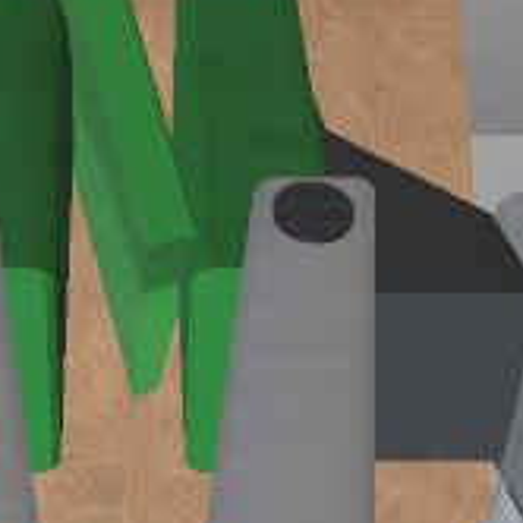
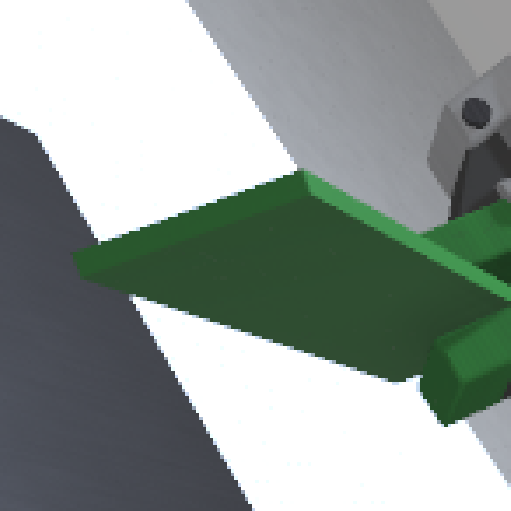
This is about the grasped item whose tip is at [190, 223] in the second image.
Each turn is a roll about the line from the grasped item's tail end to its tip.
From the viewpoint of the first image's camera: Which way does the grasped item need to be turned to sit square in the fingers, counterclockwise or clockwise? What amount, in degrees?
15° clockwise
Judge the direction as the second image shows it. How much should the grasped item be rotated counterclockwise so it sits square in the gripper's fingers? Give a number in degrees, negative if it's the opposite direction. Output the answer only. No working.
15
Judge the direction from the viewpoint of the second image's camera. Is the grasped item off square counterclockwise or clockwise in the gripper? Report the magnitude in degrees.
15° clockwise
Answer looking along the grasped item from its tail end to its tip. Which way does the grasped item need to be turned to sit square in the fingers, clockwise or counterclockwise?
Clockwise
